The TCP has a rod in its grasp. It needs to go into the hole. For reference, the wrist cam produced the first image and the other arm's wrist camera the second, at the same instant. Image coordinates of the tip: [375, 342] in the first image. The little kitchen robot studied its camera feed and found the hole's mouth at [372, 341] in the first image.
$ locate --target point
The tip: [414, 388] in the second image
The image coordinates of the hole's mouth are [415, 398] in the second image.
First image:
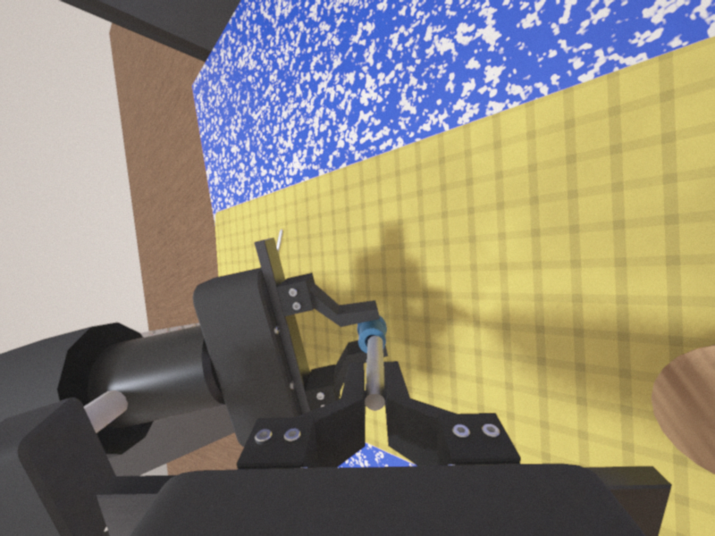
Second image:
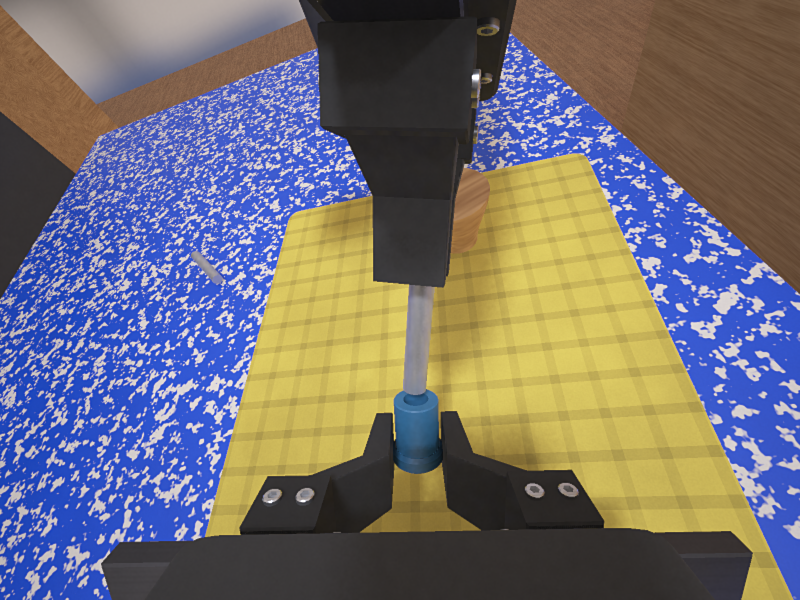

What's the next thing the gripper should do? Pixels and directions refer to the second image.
Swing the rod's back end 5° left and 3° away from the camera, pivoting on its tip. Shift the rod 1.8 mm towards the camera. Then slide it straight in.

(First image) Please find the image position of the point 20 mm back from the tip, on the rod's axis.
[375, 363]

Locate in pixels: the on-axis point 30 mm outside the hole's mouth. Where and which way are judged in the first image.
[373, 367]

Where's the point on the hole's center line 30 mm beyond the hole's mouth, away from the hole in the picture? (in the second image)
[412, 315]

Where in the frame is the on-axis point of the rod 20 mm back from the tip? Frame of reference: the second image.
[418, 334]

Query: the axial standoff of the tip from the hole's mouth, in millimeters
3.1

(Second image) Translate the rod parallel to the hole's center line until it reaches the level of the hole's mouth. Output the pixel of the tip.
[414, 396]

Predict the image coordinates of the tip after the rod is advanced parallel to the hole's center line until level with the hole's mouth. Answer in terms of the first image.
[375, 340]

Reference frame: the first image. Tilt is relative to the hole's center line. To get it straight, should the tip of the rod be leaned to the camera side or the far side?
Lean it 6° to the far side.

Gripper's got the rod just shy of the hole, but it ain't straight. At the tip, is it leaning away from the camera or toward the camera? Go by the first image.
Toward

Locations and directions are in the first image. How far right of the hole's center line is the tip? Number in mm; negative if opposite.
1.7

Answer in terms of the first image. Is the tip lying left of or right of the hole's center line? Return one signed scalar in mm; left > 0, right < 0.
-1.7
